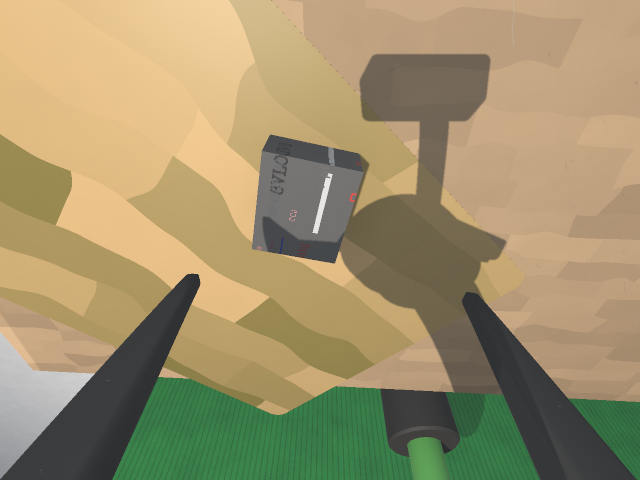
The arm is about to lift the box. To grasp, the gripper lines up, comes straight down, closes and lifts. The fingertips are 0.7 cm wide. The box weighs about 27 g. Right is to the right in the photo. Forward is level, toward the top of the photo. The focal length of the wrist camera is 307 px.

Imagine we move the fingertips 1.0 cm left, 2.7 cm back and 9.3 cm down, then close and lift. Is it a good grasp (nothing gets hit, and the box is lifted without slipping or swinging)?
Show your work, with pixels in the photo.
Open fingertips: (240, 214) and (390, 225)
Their height above the table: 0.7 cm
Way in: clear.
The fingers overlap it by 2.2 cm from their tips.
Width at the pads: 5.5 cm
Once gripped, the pads press on it head-on.
Weight: about 27 g
Center of mass: (304, 202), 1.8 cm horizontally from the middle of where it's gripped
The pads can hold that.
Answer: Yes.

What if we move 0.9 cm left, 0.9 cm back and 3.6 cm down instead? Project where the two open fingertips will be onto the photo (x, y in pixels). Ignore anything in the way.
(210, 242) and (416, 256)

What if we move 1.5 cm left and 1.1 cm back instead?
(169, 298) and (420, 315)
